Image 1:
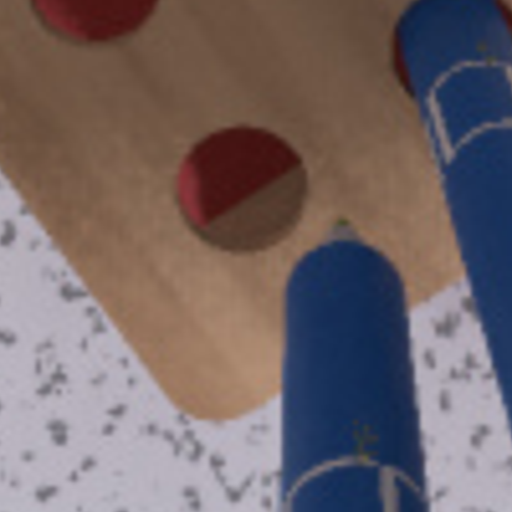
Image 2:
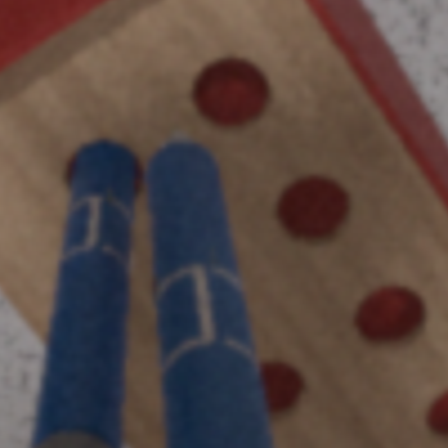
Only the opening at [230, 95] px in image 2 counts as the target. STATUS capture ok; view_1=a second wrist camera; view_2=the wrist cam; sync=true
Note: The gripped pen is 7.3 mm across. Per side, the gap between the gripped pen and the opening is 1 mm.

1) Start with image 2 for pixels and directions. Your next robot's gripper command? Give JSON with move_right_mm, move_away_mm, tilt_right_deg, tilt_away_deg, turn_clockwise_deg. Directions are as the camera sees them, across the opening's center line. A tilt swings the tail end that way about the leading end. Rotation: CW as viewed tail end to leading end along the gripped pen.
{"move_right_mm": 6.4, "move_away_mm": -0.4, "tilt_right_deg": -2, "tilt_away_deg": 0, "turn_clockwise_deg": 0}
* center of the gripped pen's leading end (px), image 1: [341, 223]
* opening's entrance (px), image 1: [242, 190]
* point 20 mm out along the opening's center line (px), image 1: [246, 298]
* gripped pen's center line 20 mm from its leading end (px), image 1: [347, 343]
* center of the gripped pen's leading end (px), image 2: [176, 129]
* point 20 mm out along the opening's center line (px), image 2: [239, 156]
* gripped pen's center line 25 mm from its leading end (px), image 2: [188, 220]
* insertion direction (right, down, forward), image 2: [0.01, -0.20, 0.98]
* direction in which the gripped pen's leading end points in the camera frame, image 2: [-0.03, -0.20, 0.98]
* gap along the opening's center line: 9.2 mm
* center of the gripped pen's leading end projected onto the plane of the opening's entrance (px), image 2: [175, 102]
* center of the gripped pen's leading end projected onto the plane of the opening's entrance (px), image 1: [334, 177]
